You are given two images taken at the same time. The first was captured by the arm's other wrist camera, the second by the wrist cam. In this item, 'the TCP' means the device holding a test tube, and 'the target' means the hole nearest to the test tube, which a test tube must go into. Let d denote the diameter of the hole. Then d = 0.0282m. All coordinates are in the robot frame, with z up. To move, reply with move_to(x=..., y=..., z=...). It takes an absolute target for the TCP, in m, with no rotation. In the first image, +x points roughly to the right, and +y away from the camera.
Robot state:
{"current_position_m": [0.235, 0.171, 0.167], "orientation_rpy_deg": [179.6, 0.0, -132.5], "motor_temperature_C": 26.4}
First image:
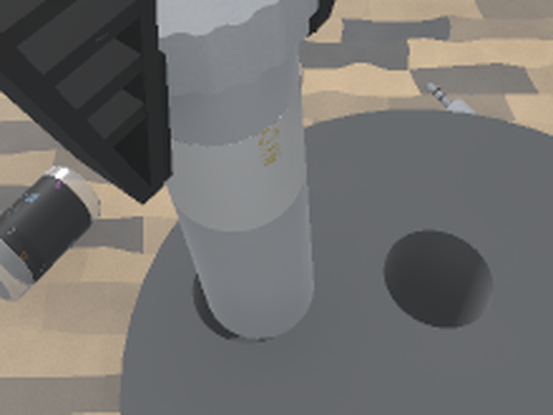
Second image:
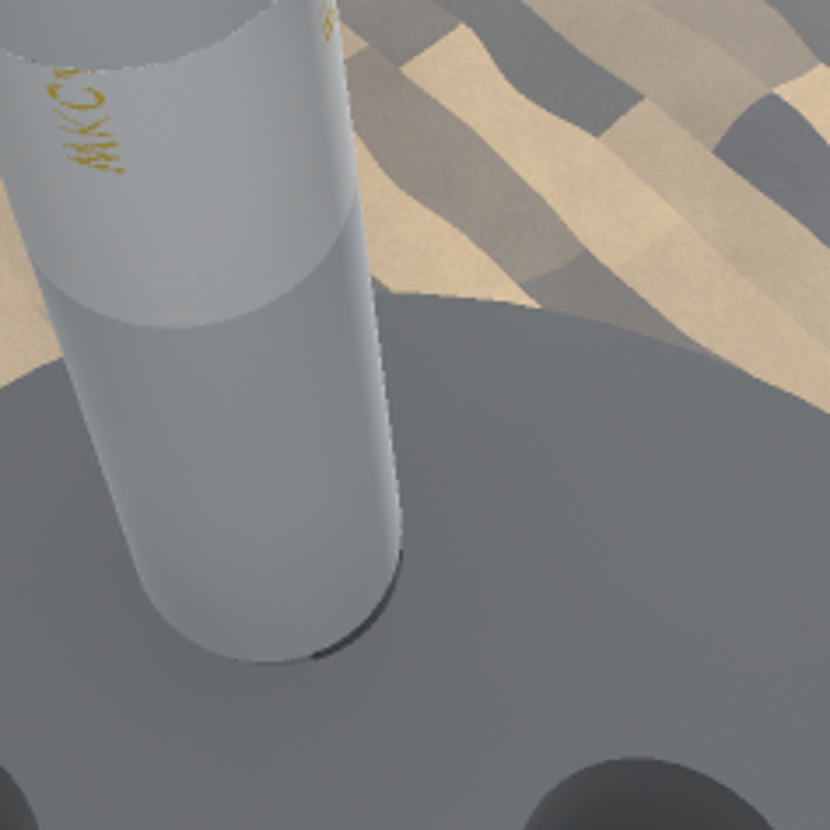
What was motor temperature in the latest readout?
26.4 C
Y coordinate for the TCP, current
0.171 m
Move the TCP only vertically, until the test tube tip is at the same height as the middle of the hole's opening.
move_to(x=0.235, y=0.171, z=0.157)
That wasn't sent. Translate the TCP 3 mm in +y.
move_to(x=0.235, y=0.174, z=0.167)
